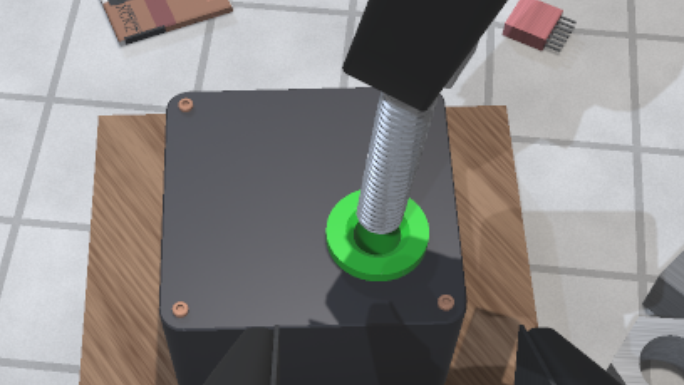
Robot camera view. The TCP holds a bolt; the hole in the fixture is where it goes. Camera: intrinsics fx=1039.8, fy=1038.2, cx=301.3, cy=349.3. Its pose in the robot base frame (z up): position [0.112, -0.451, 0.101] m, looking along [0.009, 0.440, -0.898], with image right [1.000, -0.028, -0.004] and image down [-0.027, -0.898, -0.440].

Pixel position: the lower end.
[379, 214]
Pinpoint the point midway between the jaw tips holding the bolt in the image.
[409, 36]
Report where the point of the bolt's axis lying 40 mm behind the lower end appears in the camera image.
[404, 115]
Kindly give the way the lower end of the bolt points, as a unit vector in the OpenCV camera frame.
[-0.06, 0.41, 0.91]
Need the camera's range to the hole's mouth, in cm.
26.6 cm
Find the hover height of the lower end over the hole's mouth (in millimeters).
7.2 mm
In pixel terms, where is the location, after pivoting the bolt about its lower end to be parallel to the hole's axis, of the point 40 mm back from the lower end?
[391, 110]
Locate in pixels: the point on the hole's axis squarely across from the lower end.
[379, 214]
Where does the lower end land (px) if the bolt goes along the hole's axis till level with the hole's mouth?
[377, 230]
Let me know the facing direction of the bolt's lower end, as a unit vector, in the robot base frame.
[-0.07, 0.03, -1.00]
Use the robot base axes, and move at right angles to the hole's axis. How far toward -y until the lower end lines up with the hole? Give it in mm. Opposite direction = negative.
0.0
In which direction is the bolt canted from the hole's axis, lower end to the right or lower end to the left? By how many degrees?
left, 4 degrees
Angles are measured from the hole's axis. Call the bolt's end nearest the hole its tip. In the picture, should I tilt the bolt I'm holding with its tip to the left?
No
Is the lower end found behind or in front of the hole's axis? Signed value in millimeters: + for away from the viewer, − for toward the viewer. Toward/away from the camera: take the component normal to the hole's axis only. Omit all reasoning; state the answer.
0.0
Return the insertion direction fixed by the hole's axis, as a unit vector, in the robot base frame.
[0.00, 0.00, -1.00]
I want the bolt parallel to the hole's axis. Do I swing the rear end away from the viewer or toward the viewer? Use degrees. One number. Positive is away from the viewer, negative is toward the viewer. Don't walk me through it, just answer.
1
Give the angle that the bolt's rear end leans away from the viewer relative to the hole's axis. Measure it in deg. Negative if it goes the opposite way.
-1
